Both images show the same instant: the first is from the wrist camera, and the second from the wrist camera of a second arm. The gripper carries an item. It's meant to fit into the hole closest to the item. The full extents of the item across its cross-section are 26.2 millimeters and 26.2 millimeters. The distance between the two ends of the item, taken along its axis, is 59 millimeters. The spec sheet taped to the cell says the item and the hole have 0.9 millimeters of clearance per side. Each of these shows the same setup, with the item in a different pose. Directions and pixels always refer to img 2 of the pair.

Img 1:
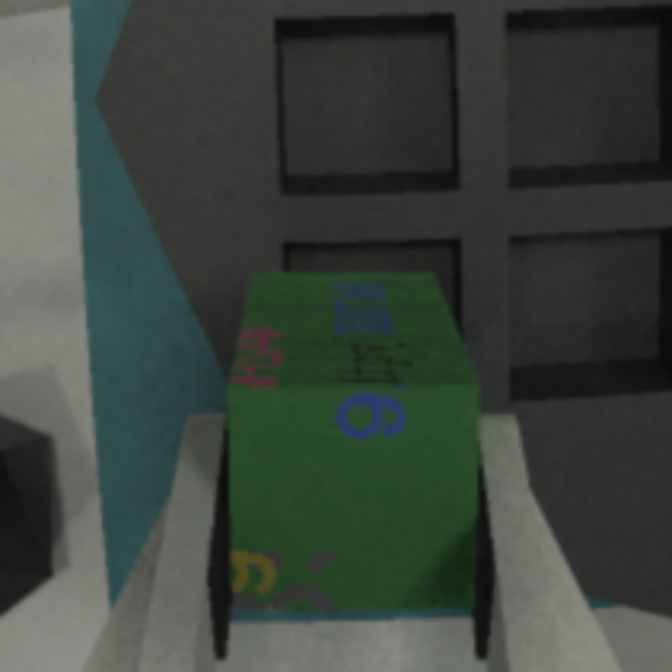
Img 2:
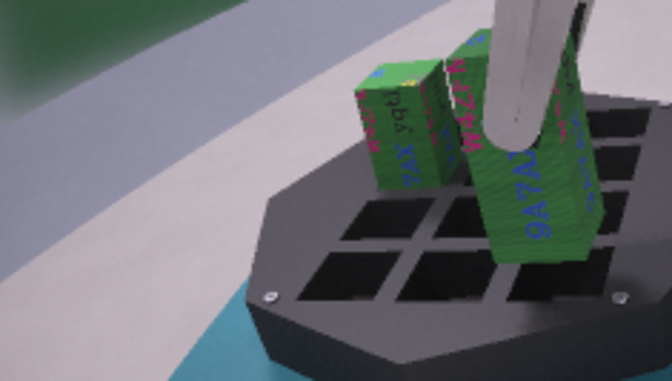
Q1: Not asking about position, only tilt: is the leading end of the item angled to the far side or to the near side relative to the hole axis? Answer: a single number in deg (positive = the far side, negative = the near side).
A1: -2.7
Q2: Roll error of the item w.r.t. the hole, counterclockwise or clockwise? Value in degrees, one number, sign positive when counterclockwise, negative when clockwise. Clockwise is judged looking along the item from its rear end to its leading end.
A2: -1.8
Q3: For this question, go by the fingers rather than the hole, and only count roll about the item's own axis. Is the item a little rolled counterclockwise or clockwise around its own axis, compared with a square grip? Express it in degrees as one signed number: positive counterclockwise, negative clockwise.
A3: -0.1
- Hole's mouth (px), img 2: (561, 273)
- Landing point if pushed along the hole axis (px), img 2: (559, 282)

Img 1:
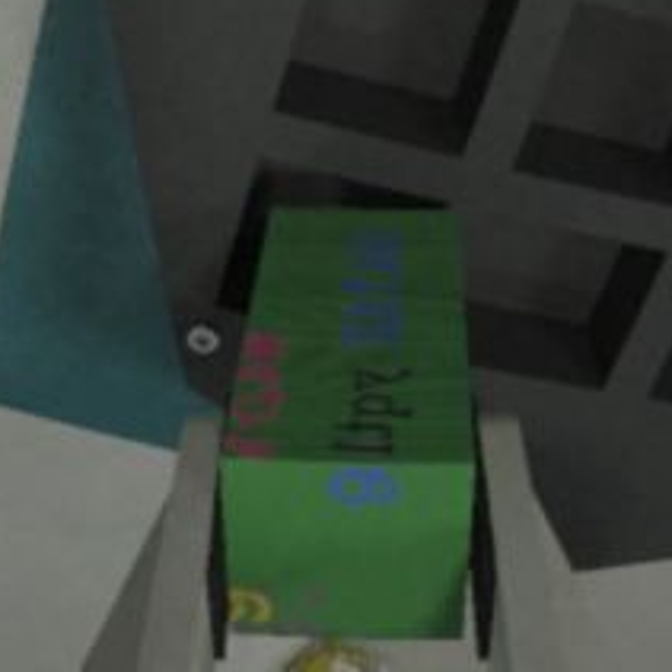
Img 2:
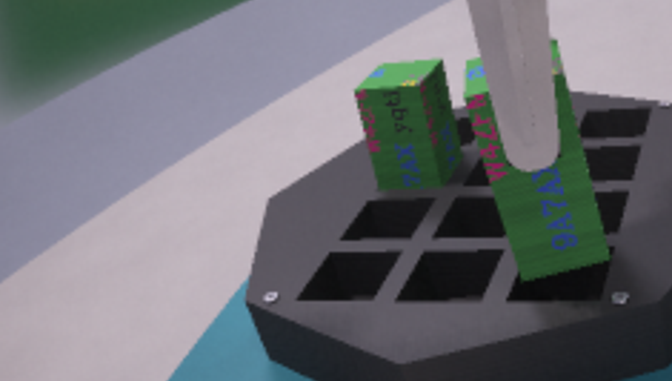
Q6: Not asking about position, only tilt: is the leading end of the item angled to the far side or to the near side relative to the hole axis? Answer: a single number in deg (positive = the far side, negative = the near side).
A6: 2.2
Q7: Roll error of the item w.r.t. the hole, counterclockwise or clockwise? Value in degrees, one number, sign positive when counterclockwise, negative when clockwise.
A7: 16.1
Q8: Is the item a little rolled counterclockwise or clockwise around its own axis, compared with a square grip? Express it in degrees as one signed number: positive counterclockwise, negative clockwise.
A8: -0.1
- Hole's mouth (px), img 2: (561, 273)
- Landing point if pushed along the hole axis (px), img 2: (565, 262)

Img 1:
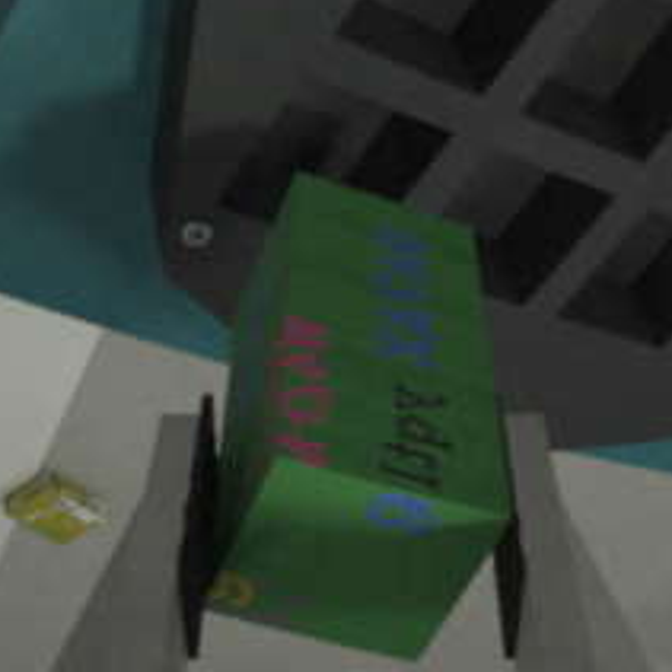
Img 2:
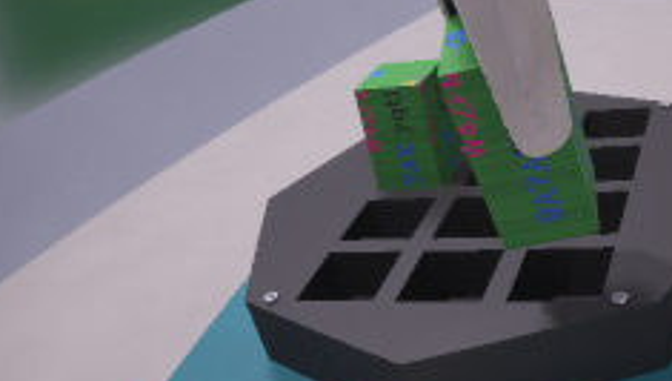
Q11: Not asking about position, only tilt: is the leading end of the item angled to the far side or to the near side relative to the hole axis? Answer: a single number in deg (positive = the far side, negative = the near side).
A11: 13.9
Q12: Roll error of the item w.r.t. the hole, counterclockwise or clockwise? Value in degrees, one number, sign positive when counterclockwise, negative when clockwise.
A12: 10.6
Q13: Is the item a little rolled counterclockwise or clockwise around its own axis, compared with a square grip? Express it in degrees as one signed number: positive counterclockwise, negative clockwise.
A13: -21.1
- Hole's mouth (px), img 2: (561, 273)
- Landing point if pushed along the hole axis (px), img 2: (563, 277)

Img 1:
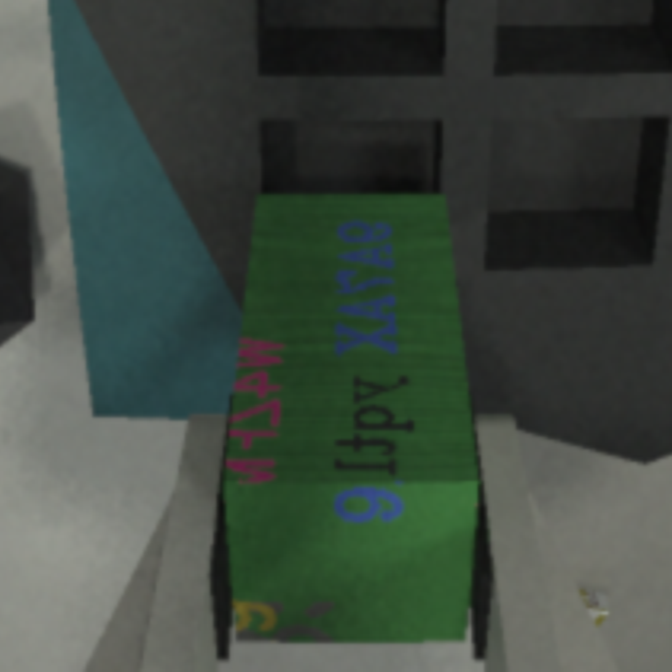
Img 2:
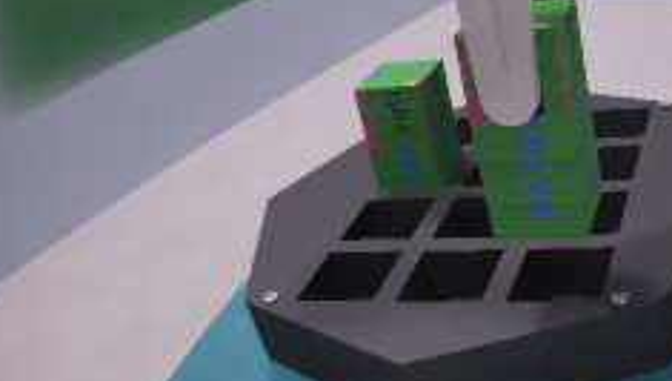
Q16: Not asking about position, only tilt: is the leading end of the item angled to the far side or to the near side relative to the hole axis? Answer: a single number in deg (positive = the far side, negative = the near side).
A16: 0.0
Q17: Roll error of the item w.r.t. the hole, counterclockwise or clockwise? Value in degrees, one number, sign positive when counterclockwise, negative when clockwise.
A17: 0.0
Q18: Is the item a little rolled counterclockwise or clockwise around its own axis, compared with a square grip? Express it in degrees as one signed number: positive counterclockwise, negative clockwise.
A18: 0.0
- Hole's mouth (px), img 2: (561, 273)
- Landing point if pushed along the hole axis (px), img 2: (561, 273)

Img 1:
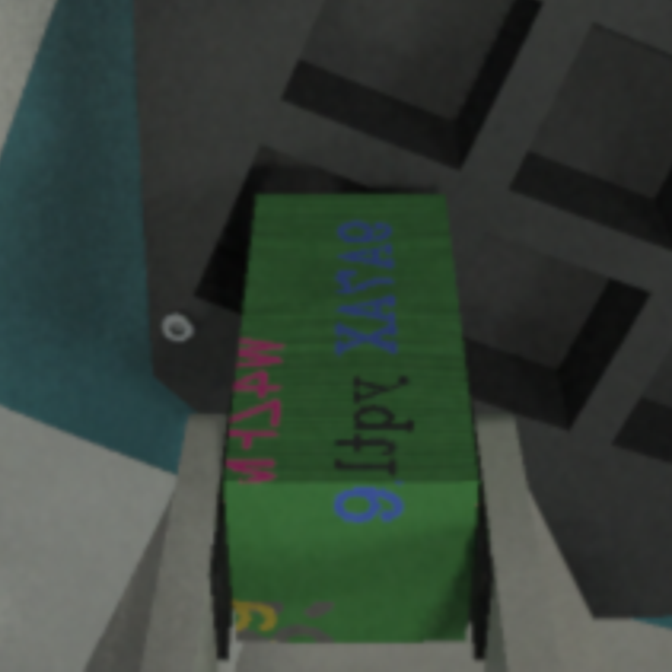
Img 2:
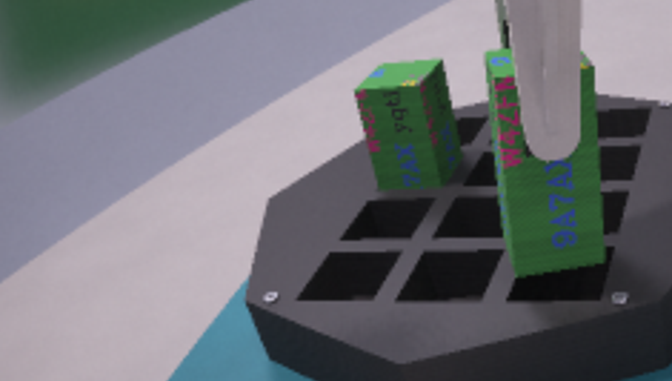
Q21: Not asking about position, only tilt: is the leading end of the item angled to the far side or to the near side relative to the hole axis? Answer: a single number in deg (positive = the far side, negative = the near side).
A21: -2.1
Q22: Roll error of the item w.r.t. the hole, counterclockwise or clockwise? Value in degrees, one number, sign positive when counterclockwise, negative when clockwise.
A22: 22.9
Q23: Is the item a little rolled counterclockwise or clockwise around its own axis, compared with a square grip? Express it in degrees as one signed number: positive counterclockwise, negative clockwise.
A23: 0.0
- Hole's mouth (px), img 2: (561, 273)
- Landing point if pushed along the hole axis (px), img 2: (555, 264)

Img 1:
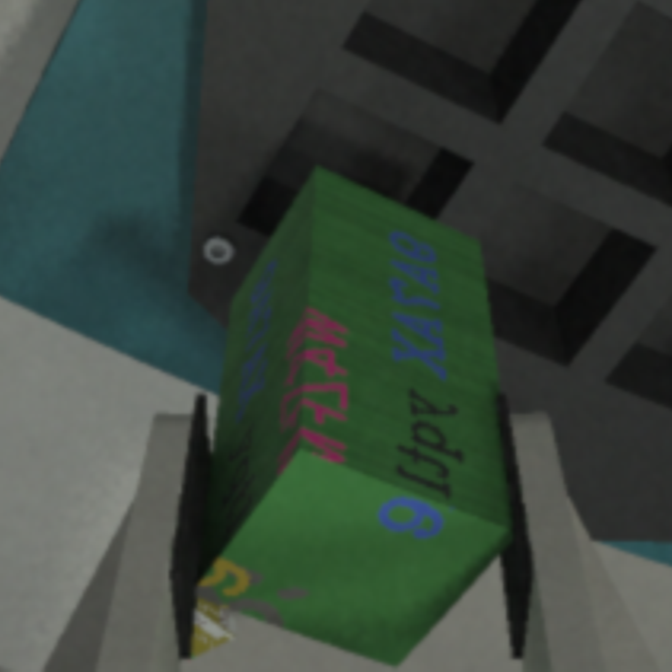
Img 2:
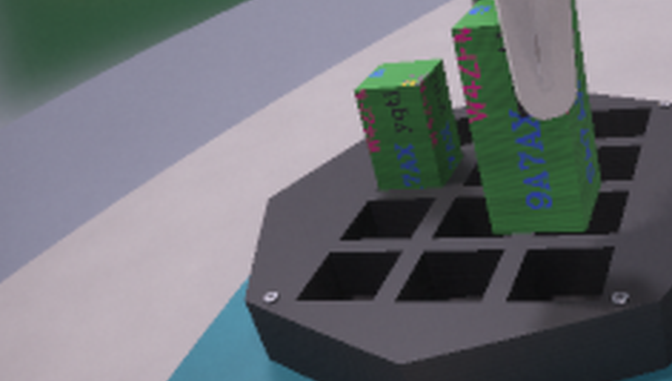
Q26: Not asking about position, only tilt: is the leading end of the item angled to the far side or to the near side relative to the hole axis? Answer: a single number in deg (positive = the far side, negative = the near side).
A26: 0.2
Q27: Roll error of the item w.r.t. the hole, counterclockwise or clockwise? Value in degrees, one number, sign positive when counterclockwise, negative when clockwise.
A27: 0.0
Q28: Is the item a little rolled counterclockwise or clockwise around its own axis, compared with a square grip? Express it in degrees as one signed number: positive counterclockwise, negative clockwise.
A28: -28.7
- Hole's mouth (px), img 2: (561, 273)
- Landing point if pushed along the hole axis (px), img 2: (561, 273)
